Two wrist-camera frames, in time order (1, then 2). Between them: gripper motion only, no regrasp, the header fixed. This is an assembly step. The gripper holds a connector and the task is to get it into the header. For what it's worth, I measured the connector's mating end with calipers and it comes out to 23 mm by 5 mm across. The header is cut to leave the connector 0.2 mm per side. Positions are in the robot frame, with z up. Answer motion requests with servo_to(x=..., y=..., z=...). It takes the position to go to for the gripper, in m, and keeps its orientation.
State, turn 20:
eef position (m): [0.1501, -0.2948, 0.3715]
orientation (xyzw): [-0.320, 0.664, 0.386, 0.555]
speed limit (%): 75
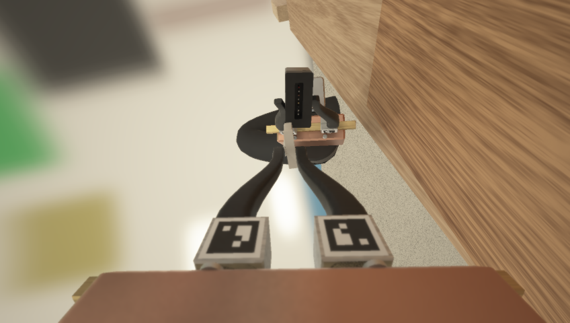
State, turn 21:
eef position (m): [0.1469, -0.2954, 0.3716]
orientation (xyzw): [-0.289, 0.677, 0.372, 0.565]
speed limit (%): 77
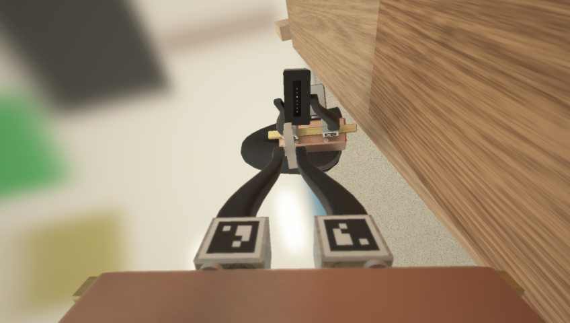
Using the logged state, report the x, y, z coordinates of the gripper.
[0.1469, -0.2954, 0.3716]
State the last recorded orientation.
[-0.289, 0.677, 0.372, 0.565]
